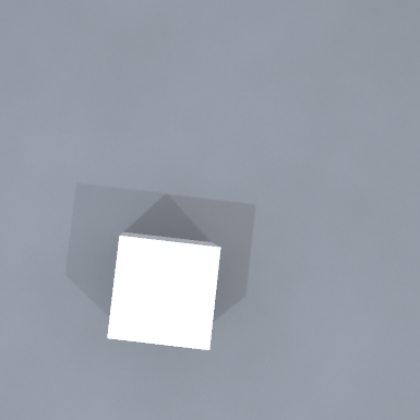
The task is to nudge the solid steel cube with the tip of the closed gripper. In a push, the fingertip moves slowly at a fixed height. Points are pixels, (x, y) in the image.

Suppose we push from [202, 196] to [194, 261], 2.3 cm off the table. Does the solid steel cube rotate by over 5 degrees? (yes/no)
yes
